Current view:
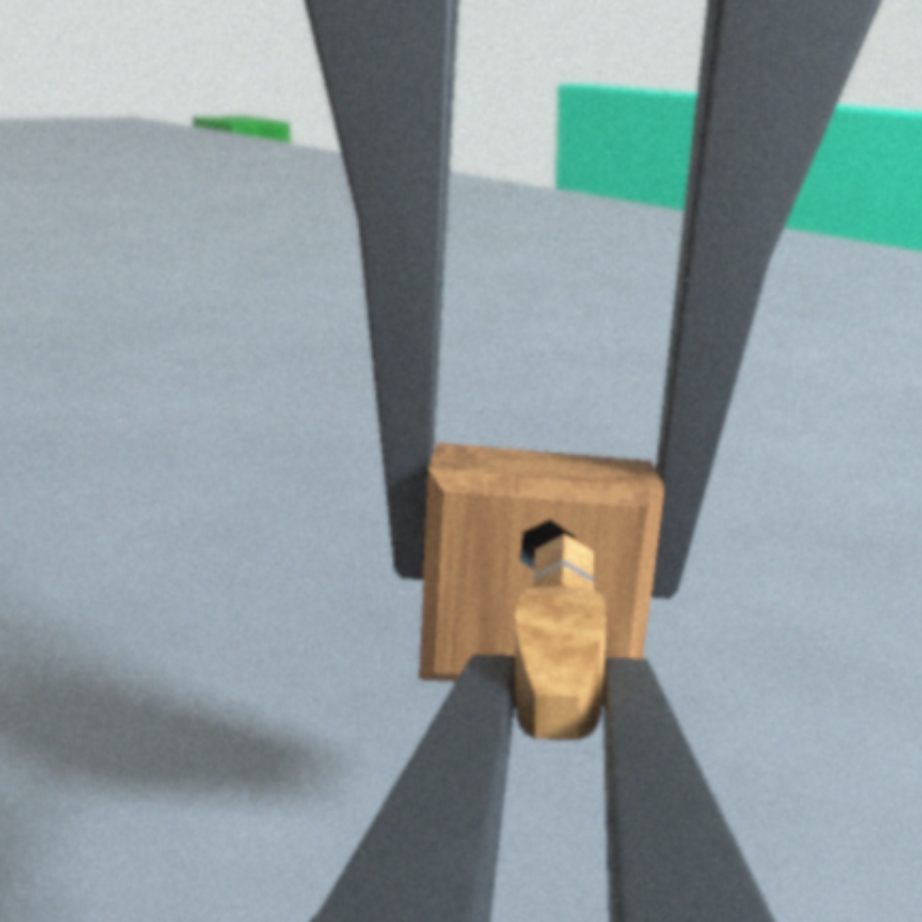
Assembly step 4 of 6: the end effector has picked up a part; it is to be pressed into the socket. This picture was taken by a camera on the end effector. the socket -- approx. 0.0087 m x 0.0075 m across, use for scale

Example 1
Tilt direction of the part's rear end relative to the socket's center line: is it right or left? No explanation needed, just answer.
left
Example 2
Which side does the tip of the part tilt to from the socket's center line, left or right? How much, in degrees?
right, 3°
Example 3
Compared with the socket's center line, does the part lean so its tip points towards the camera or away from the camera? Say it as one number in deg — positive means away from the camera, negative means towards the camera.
-2
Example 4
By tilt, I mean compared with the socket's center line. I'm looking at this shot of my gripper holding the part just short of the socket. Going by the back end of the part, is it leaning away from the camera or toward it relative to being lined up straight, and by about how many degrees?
Away from the camera, 2°
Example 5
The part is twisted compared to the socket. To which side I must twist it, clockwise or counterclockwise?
Clockwise
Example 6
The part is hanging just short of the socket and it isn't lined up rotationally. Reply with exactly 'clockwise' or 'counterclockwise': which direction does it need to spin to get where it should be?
clockwise
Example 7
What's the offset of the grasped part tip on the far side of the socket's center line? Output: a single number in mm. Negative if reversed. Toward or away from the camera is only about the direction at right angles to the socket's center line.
-1
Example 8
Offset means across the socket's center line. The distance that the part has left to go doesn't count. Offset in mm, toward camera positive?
1 mm
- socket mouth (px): (547, 548)
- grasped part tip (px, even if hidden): (564, 564)
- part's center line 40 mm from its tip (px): (558, 699)
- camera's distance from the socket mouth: 17.2 cm
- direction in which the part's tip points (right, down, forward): [0.02, -0.42, 0.91]
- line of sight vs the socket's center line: 17°
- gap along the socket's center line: 13 mm
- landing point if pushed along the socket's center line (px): (561, 537)
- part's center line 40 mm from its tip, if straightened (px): (577, 684)
